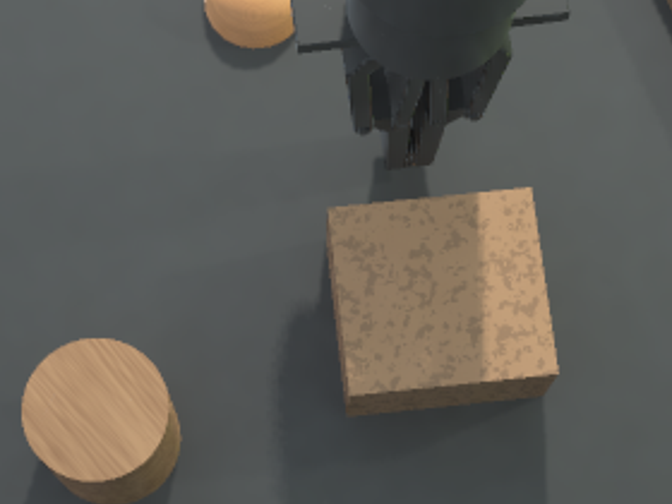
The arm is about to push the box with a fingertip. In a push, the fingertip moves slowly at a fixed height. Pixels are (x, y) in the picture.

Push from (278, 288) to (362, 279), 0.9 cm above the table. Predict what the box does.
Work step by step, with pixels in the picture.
In the picture, it goes mostly right.
The center of mass is at (437, 303). Projected to the push's height, it's at (435, 310).
The push's line passes above the center of mass.
Pushing right, above the center of mass, turns it clockwise.
Answer: It slides, and turns clockwise by about 5° (seen from above).
